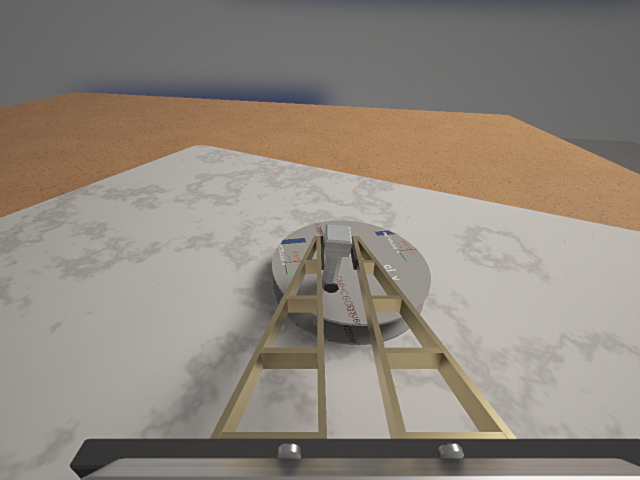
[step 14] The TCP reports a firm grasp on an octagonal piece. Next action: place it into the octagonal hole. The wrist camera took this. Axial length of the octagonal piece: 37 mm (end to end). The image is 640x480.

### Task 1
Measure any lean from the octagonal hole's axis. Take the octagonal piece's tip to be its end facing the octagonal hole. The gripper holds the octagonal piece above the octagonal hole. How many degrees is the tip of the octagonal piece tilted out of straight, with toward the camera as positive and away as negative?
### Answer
-7.3°

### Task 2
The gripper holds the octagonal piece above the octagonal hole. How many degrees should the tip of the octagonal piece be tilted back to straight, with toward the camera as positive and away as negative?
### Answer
+7.3°

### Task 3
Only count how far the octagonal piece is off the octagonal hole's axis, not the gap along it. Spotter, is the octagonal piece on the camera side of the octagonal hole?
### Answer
No

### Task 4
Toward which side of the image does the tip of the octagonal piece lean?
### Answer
Left

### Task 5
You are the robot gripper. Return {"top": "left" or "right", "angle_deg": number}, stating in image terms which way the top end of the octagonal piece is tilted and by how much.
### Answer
{"top": "right", "angle_deg": 4.6}

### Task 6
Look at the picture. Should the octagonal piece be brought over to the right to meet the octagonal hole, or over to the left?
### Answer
right

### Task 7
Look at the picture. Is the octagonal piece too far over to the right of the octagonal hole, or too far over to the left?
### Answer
left
